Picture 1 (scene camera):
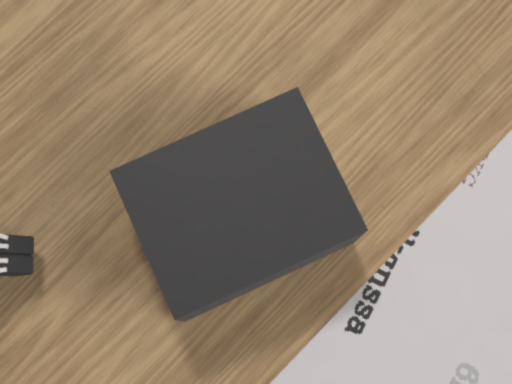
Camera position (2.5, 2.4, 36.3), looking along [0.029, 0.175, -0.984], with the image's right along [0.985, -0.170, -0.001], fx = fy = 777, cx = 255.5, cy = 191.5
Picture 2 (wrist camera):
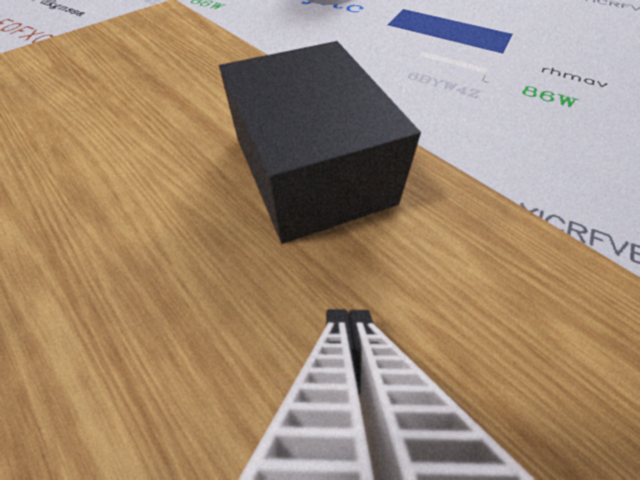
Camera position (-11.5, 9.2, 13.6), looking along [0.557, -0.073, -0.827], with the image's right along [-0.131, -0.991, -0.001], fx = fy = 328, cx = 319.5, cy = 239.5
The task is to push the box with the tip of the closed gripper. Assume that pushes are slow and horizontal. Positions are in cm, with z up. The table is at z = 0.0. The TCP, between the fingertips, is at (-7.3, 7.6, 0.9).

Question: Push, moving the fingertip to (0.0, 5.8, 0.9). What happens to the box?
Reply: It slides, and turns counterclockwise by about 10° (seen from above).
